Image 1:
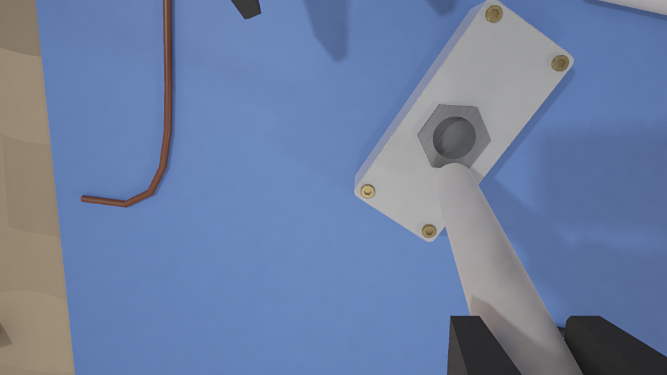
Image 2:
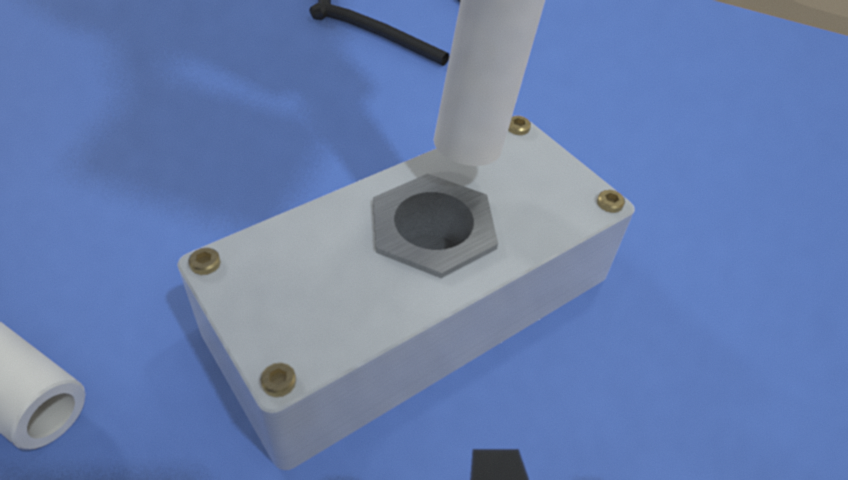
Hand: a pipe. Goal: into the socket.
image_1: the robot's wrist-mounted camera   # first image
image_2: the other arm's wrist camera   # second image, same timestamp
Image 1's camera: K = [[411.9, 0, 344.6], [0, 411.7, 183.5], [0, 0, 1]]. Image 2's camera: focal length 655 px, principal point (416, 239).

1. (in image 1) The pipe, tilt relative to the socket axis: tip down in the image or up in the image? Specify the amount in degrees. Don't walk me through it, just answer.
Up, 6°
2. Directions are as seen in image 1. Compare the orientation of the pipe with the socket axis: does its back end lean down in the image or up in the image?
Down
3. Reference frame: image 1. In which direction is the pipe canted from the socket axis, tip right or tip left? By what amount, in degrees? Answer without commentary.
Right, 3°
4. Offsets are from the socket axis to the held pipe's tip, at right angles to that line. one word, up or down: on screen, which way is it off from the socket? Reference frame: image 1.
down
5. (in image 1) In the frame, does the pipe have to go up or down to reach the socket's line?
It has to go up in the frame.
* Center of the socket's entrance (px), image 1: (454, 138)
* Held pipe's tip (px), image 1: (453, 181)
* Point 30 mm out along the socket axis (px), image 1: (471, 150)
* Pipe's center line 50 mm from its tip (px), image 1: (475, 236)
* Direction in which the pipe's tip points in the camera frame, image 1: [0.10, -0.36, 0.93]
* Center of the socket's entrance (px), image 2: (434, 219)
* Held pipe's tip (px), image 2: (467, 144)
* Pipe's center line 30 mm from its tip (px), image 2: (495, 30)
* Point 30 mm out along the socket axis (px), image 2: (444, 119)
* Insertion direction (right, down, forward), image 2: [-0.05, 0.67, 0.74]
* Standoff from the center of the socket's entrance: 0.011 m
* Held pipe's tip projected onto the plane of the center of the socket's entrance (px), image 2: (463, 176)
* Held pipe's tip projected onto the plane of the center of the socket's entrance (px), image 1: (448, 175)
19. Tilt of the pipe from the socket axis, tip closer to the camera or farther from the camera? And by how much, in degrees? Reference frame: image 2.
Closer, 5°
